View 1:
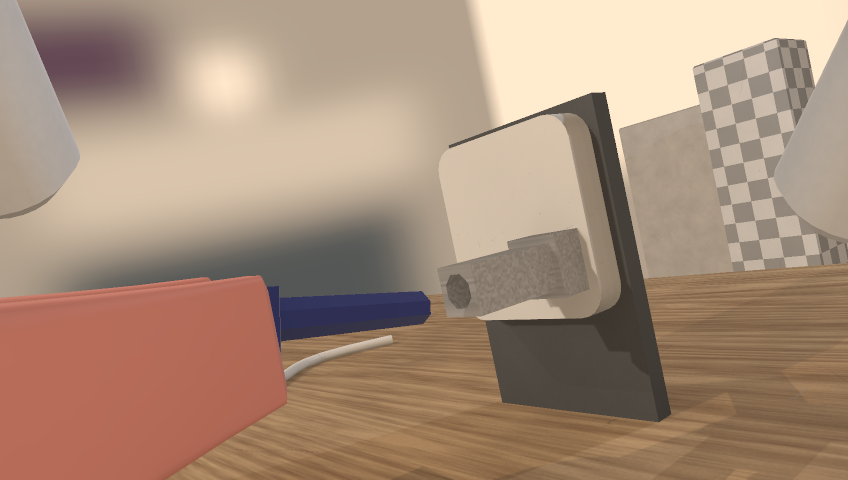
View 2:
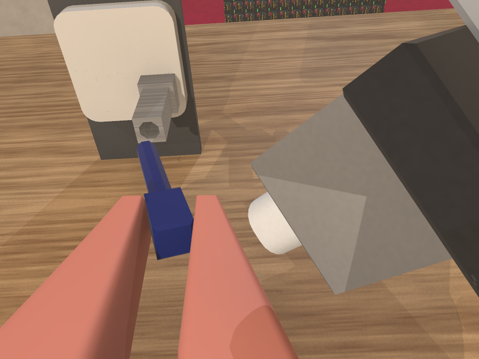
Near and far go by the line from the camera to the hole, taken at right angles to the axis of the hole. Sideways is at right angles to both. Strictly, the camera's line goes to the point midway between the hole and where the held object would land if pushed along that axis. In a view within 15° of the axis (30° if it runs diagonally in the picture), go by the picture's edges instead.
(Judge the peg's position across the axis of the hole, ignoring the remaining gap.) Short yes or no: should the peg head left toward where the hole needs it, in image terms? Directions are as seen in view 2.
Yes
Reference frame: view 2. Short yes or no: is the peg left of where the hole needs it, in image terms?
No
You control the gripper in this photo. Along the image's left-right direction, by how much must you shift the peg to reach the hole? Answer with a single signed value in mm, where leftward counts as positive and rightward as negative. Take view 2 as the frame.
+0.8 mm
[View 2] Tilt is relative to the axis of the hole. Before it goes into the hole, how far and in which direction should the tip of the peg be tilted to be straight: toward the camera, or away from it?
16° toward the camera
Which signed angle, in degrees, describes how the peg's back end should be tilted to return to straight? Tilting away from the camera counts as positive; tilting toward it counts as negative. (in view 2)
+16°
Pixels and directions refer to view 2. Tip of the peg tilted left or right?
Left
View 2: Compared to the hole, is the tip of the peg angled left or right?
Left.
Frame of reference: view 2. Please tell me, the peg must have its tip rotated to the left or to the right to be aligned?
To the right.
